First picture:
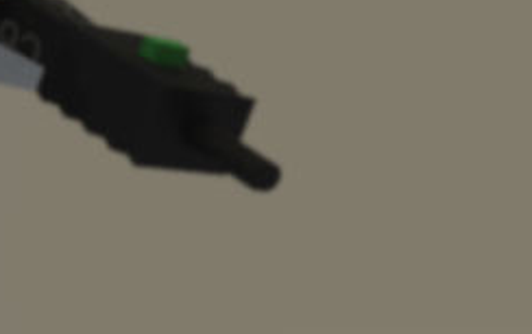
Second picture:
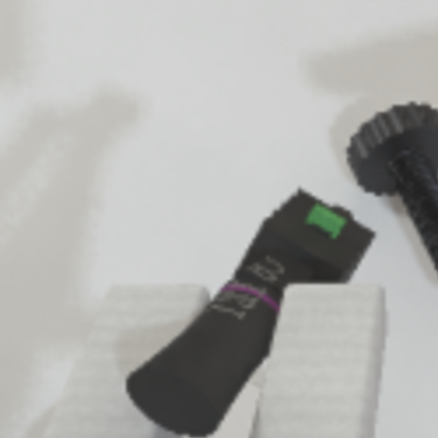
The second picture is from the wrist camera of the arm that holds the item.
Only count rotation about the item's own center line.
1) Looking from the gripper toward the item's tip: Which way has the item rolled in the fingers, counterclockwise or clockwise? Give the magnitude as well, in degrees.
Clockwise, 30°
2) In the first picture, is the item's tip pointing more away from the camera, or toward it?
Toward
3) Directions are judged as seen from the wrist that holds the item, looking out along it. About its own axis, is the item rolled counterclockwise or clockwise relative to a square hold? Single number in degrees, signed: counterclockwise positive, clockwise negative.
-30
